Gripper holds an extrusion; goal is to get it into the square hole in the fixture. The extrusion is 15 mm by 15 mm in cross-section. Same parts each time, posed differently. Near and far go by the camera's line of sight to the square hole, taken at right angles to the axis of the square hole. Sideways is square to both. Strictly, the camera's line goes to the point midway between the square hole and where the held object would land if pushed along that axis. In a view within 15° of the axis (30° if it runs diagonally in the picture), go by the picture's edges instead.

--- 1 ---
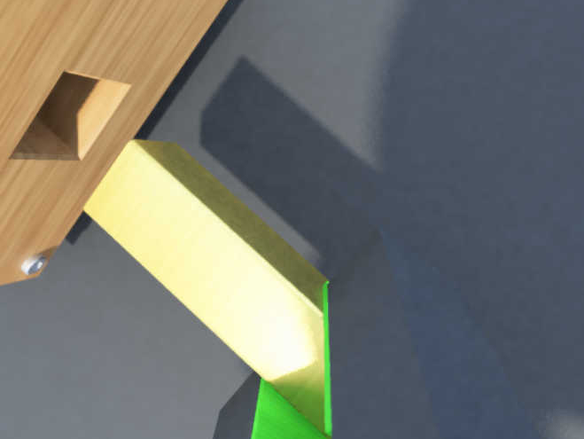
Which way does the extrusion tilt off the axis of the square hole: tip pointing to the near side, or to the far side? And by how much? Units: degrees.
0 degrees

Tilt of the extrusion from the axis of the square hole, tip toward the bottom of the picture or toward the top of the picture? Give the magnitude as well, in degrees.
0 degrees

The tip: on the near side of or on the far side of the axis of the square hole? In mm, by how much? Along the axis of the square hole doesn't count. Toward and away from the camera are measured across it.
0.6 mm to the far side

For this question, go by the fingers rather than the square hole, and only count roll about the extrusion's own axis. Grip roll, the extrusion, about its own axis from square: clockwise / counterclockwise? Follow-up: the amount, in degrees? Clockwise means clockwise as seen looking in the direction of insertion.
0 degrees

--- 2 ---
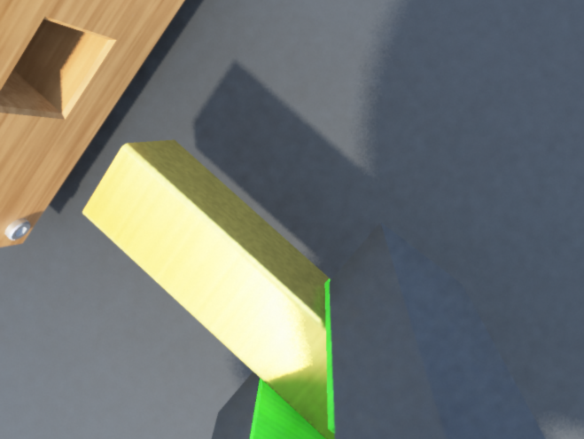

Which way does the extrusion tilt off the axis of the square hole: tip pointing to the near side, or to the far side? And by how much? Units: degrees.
0 degrees

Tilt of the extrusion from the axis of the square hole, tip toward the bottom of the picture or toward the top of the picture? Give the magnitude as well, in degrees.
0 degrees

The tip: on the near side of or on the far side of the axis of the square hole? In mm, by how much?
4.0 mm to the far side

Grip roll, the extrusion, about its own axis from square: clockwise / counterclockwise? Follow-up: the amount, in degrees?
6 degrees counterclockwise

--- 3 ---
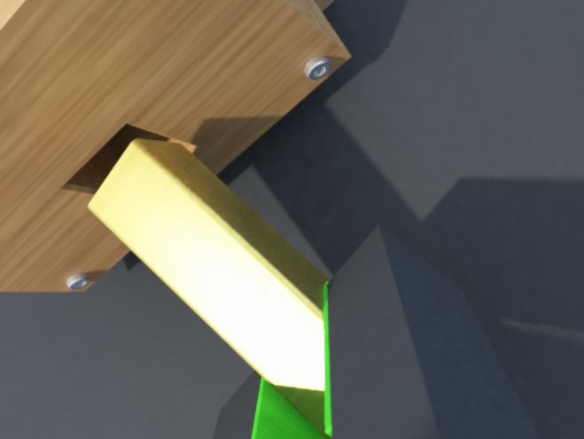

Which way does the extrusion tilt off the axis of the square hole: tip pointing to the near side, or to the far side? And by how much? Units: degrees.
5 degrees to the near side

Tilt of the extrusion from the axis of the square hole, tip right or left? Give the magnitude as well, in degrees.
19 degrees left

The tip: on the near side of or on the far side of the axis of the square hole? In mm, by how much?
3.5 mm to the near side

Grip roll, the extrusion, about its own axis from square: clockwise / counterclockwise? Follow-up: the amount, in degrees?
0 degrees

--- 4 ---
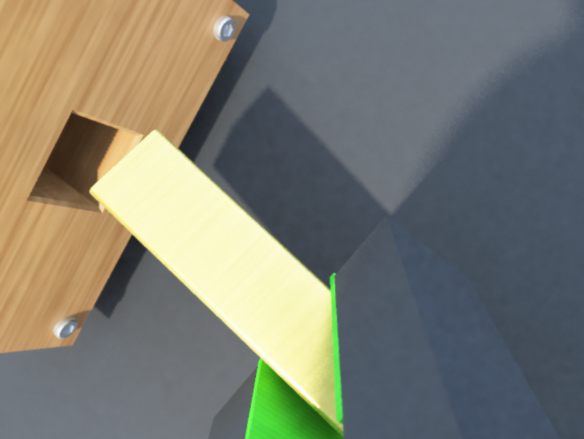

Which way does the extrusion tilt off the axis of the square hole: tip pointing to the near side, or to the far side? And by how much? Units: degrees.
13 degrees to the near side

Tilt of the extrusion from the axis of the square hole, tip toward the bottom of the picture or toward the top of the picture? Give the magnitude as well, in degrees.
7 degrees up

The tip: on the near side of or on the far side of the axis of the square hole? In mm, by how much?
3.5 mm to the near side

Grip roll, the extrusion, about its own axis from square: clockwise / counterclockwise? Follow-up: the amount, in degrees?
25 degrees clockwise

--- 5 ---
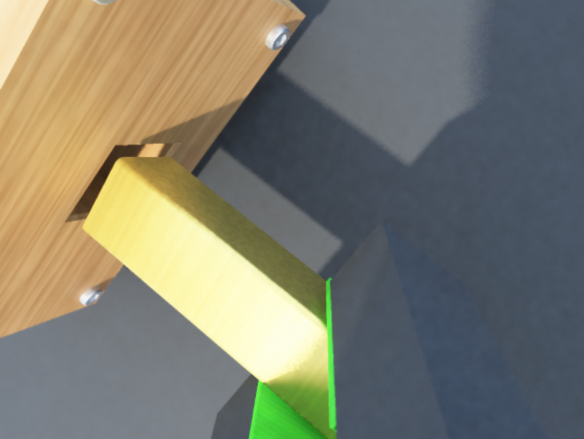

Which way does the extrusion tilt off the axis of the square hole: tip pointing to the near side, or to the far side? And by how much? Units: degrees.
4 degrees to the far side

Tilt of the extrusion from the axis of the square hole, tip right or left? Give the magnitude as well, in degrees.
6 degrees left

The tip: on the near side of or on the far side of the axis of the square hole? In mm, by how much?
1.9 mm to the near side

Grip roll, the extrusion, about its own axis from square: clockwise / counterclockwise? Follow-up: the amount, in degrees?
4 degrees counterclockwise

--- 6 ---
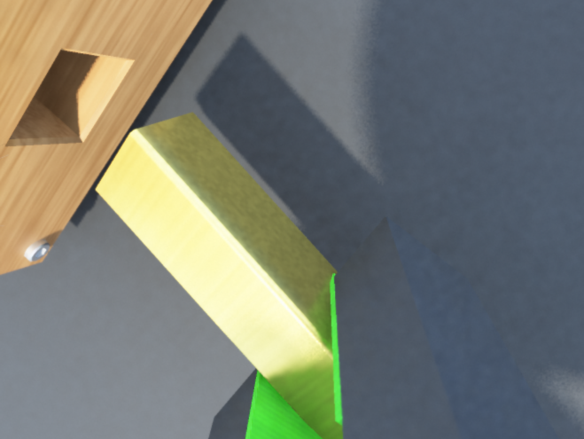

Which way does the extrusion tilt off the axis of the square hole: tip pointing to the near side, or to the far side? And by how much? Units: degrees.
3 degrees to the near side

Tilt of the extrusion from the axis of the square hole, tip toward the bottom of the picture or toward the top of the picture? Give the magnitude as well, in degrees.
6 degrees up

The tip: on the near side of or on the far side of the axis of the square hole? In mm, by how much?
3.8 mm to the far side

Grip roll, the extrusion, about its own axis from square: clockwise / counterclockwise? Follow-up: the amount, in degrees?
20 degrees counterclockwise

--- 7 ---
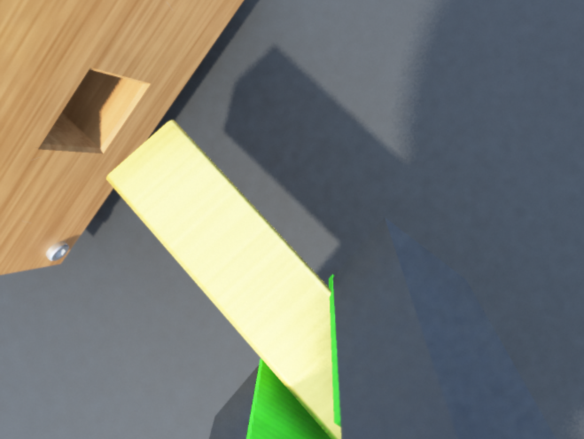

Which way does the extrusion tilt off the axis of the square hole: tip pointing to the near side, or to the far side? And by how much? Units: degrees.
3 degrees to the far side

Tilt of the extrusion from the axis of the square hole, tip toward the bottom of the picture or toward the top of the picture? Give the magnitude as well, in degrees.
5 degrees up

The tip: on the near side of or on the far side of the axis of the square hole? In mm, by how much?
4.1 mm to the near side

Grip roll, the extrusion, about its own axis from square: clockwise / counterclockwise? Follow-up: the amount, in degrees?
19 degrees clockwise

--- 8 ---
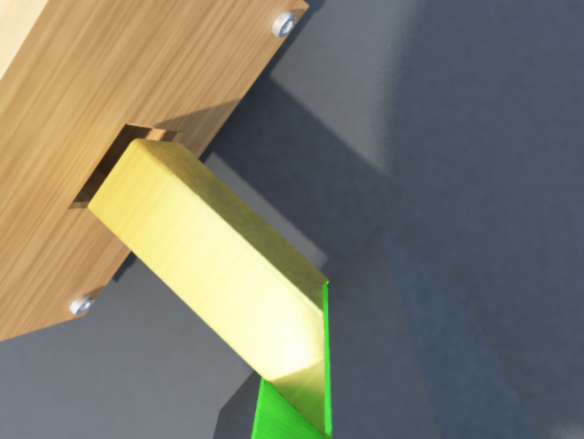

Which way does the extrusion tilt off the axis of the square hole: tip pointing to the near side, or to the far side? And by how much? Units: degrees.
0 degrees

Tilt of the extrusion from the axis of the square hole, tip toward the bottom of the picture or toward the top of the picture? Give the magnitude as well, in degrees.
0 degrees

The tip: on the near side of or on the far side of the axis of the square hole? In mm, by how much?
0.0 mm

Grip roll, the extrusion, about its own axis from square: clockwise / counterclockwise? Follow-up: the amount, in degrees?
0 degrees
